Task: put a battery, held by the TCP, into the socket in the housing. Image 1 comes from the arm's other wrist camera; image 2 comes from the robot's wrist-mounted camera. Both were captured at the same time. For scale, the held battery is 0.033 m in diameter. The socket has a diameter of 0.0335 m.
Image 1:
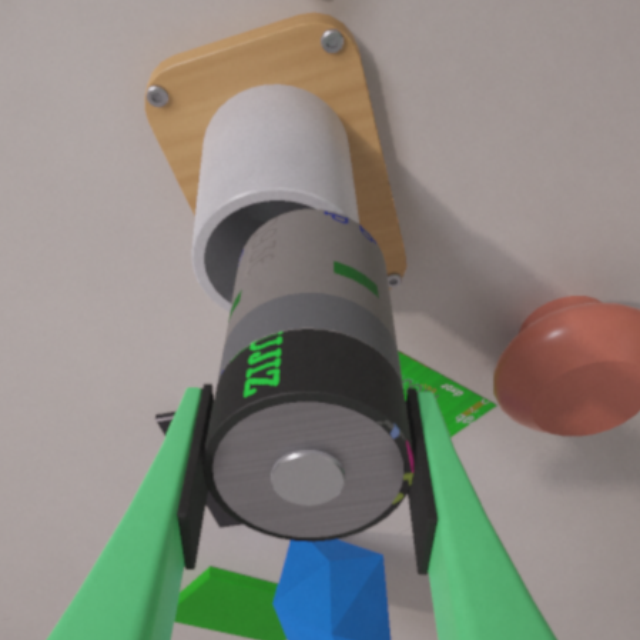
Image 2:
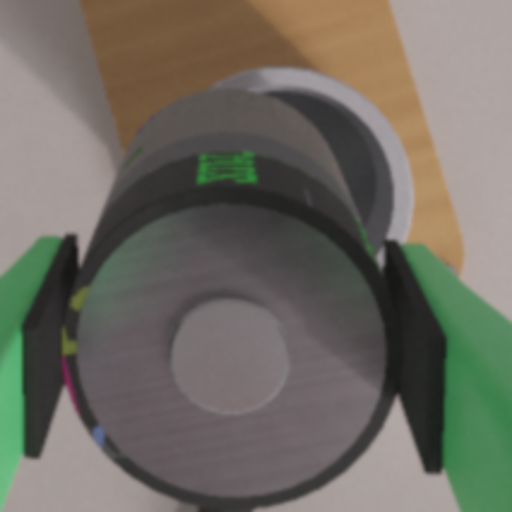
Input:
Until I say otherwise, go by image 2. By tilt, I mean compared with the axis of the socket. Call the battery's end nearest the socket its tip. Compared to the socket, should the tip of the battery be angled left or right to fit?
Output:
Right.
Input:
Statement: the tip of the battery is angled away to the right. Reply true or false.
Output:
false
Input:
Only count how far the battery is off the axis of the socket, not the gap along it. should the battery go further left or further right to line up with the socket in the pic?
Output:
further right
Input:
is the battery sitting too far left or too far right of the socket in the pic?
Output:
too far left
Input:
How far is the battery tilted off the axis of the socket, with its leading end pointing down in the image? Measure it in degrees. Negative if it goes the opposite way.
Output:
-10
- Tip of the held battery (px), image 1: [312, 278]
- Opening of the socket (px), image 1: [277, 263]
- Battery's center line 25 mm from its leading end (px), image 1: [310, 342]
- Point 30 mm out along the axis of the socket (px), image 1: [279, 359]
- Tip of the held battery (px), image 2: [227, 198]
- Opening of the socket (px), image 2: [280, 195]
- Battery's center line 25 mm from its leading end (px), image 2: [228, 246]
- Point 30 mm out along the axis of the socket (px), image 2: [278, 210]
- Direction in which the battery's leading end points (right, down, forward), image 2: [0.11, -0.14, 0.98]
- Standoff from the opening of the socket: 6 mm
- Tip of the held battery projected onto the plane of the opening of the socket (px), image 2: [229, 196]
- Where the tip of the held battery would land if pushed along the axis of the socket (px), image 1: [311, 261]
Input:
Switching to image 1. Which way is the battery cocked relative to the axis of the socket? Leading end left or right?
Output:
Right
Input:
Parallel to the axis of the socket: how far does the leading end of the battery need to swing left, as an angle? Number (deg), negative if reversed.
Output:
3
